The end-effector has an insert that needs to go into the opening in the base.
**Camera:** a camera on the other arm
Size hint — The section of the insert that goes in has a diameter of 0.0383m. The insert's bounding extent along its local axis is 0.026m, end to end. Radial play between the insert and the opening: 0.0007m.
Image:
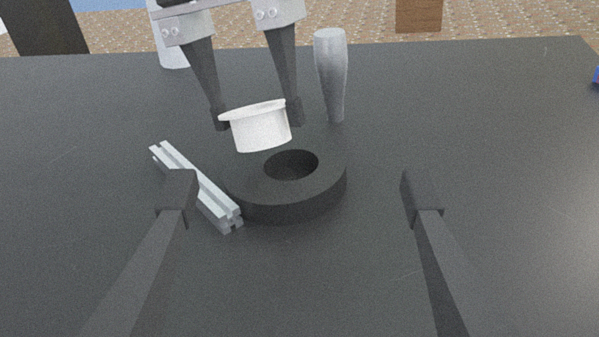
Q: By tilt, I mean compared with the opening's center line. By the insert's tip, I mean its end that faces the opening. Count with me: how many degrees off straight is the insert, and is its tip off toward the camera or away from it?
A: 20 degrees, toward the camera.
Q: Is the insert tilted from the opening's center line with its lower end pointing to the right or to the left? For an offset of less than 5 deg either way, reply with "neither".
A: neither
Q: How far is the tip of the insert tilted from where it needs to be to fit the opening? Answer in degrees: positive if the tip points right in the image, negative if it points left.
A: +4°
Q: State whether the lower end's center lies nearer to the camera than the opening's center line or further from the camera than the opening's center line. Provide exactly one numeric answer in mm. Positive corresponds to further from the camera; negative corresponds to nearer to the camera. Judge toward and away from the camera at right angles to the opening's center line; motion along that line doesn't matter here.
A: +3.9
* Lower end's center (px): [264, 143]
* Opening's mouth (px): [290, 164]
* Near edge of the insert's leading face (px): [264, 149]
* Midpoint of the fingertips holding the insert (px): [259, 127]
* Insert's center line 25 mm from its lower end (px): [255, 108]
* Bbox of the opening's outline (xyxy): [263, 149, 318, 180]
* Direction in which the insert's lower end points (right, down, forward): [0.22, 0.94, 0.26]
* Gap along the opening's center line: 17.8 mm
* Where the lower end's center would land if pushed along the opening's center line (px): [268, 164]
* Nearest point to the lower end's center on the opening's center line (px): [287, 142]
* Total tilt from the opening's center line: 20 deg
